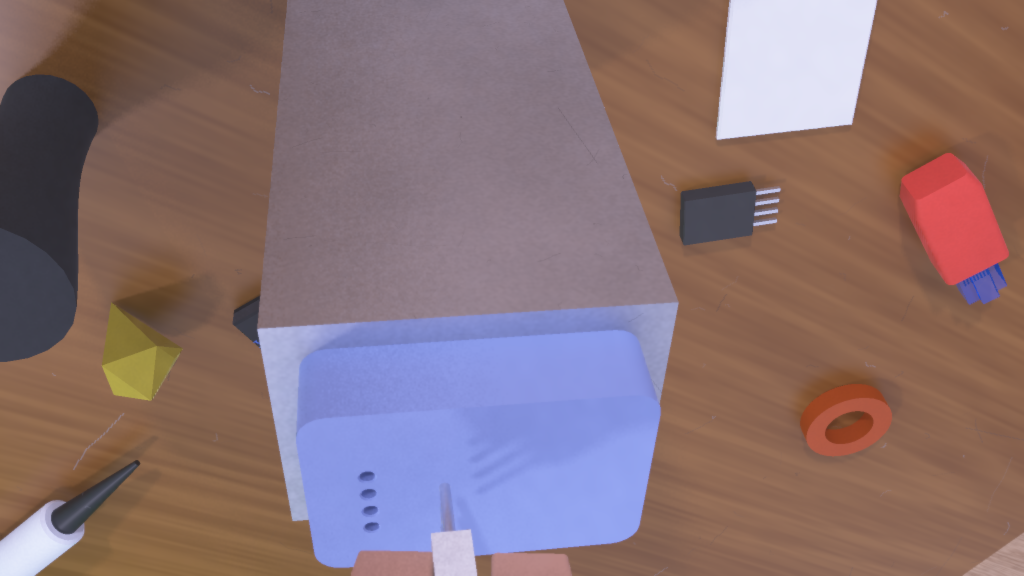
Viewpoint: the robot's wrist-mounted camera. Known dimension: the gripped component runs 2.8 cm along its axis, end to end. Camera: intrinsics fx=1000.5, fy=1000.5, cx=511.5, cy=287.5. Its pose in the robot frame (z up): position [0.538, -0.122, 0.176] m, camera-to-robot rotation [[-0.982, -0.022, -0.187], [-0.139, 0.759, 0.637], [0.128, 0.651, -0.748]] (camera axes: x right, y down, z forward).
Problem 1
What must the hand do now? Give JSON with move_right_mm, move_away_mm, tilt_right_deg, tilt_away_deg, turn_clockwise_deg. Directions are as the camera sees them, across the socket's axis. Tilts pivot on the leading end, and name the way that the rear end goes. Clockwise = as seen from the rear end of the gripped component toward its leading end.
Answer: {"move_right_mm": -9.4, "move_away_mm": 2.6, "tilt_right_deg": 0, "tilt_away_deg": 6, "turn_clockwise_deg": 0}

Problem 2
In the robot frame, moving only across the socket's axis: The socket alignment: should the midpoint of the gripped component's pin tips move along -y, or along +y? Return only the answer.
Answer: +y

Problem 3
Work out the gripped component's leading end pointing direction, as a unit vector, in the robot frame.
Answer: [0.00, 0.11, -0.99]

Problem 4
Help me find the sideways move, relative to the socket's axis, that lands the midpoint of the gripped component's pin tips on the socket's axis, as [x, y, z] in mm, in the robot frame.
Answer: [9.1, 3.6, 0.0]

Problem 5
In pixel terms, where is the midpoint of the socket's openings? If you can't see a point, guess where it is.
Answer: [369, 503]

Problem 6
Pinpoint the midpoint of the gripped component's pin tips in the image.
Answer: [445, 516]

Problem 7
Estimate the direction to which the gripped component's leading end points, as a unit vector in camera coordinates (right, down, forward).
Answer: [-0.14, -0.56, 0.82]

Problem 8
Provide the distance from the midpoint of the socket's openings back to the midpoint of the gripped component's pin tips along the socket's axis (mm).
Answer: 5.0 mm

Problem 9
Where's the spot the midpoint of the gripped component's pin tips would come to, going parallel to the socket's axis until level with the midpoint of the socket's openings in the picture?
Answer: [442, 484]
